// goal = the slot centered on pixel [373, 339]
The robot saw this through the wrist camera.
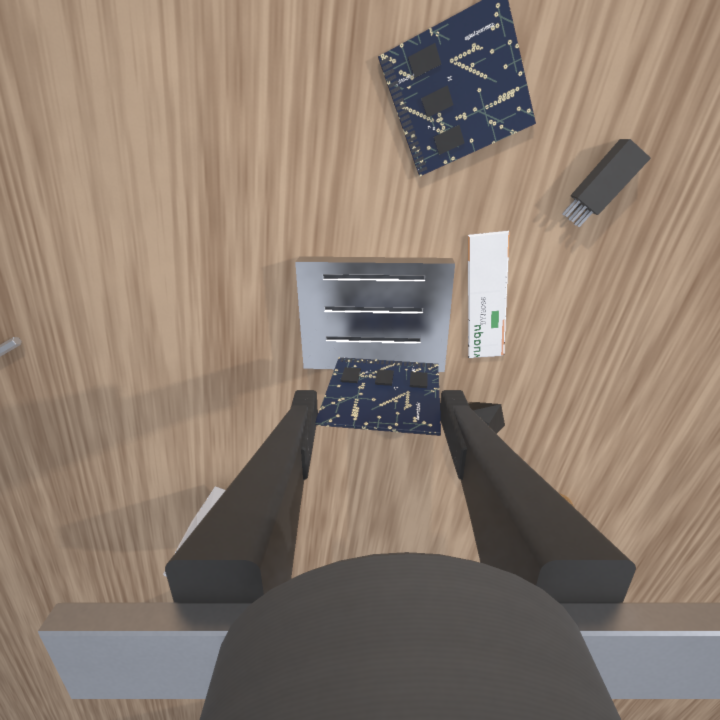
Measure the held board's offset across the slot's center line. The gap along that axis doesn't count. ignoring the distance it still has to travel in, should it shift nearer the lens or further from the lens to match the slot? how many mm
nearer the lens, 3 mm
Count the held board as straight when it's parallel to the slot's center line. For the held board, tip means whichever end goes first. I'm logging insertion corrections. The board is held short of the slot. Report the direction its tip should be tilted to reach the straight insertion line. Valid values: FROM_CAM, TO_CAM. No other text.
FROM_CAM
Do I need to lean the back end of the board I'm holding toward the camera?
Yes.
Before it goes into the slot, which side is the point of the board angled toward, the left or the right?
It's angled toward the right.
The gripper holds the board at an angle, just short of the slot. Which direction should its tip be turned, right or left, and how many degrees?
Left, 4 degrees
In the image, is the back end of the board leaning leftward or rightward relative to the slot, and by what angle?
Leftward, 4°
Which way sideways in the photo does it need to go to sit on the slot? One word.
left
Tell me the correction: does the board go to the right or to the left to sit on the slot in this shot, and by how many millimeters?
To the left, 7 millimeters
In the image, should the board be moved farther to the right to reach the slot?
No
